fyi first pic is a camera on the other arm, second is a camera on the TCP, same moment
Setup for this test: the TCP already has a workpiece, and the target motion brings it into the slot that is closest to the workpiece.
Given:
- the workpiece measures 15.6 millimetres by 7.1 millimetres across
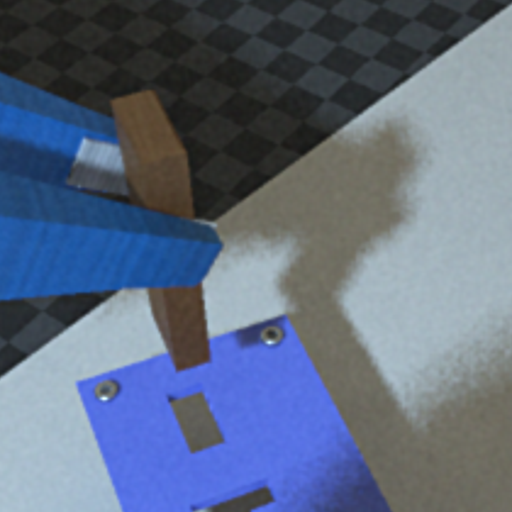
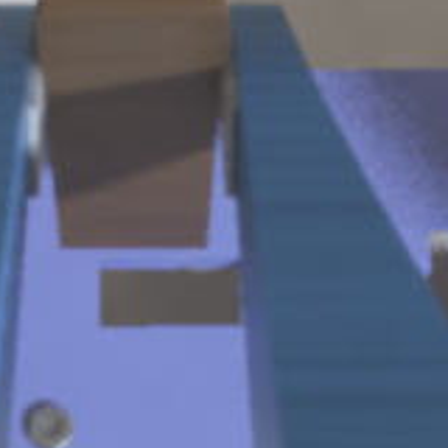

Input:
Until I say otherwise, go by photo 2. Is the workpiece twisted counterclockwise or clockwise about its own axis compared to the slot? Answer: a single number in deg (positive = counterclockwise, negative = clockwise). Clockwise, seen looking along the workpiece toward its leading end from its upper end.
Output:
-1

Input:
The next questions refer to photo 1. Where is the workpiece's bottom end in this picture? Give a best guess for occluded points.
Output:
[181, 340]

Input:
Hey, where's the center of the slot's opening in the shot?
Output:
[196, 417]

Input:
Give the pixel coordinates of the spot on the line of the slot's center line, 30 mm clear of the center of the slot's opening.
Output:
[182, 328]

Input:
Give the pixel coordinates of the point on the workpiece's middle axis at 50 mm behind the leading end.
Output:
[149, 137]

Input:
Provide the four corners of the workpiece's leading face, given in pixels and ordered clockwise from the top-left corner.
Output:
[156, 318], [184, 310], [207, 362], [179, 371]

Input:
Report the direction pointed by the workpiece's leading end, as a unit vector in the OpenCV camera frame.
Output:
[0.00, 0.54, 0.84]

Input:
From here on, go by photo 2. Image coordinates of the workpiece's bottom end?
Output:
[133, 219]

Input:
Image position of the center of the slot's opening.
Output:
[170, 292]

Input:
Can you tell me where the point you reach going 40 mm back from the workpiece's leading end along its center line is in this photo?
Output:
[132, 47]

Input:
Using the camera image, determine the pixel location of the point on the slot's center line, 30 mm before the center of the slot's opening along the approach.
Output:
[174, 192]

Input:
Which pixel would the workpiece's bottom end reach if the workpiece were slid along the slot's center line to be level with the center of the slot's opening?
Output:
[134, 288]

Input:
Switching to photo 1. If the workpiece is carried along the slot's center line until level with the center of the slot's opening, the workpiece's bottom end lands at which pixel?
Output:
[191, 401]

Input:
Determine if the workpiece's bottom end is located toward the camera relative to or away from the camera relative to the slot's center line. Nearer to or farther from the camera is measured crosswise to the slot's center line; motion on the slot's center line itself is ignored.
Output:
Away

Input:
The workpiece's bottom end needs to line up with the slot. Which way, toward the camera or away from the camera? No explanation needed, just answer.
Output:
Toward
